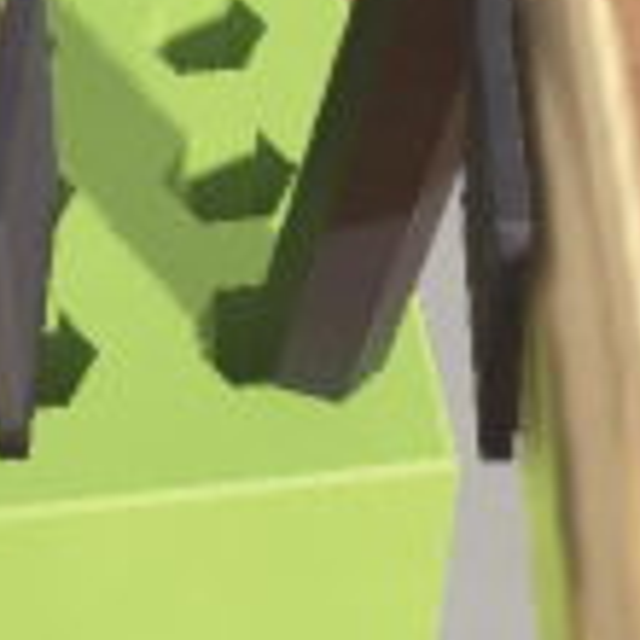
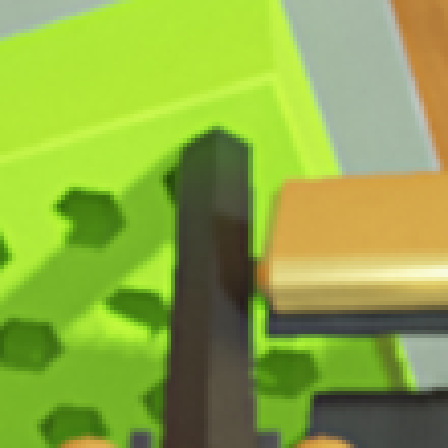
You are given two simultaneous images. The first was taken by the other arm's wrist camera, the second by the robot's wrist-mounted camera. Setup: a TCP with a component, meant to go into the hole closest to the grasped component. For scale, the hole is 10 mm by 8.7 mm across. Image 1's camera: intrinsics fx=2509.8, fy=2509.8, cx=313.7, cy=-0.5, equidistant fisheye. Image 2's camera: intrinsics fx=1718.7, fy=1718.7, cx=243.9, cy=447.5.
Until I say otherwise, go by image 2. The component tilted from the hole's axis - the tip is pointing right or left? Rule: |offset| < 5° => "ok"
ok
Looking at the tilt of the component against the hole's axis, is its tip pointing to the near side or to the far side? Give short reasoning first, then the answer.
If it were straight, the component would be seen about 36° from end-on
It's seen about 25° from end-on
Its back end leans 36 - 25 = 11° to the near side, so its tip points to the far side
Answer: Far side
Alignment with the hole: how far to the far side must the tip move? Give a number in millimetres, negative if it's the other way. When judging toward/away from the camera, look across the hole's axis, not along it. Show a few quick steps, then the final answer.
Image 2: tip at (217,160), hole at (203,184)
Image 1: tip at (314,354), hole at (259,334)
Let g be the gap along the axis, d the offset away from image 2's camera, and s the offset to the right in image 2
s ≈ 1.8 mm
In image 2 it looks -2.7 mm out along the axis: 0.59 g + 0.8 d - 0.01 s = -2.7
In image 1 it looks 3.7 mm across the axis (right is positive): -0.99 d - 0.13 s = 3.7
Solving: g = 0.8 mm, d = -4.0 mm
Answer: +4.0
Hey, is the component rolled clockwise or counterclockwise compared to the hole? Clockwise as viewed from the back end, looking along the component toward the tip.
Clockwise
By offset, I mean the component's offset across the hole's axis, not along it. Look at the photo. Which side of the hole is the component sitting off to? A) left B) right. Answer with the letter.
B
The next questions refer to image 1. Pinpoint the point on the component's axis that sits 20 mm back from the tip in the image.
(383,157)
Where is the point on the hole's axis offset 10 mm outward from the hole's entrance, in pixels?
(261,240)
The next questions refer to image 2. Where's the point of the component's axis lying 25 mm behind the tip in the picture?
(214,265)
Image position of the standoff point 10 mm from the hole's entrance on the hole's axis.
(205,237)
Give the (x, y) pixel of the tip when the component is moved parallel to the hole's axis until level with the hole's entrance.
(217,155)
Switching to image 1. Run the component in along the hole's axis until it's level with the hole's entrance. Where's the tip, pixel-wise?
(314,362)
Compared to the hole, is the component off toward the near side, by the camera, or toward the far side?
Toward the near side, 2.2 mm.
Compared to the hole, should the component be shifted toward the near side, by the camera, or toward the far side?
Toward the far side, 2.2 mm.
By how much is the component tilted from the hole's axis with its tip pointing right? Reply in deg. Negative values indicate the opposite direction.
-11
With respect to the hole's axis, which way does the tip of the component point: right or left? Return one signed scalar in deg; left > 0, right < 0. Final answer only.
+11
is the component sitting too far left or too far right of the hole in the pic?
too far right
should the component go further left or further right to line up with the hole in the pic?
further left
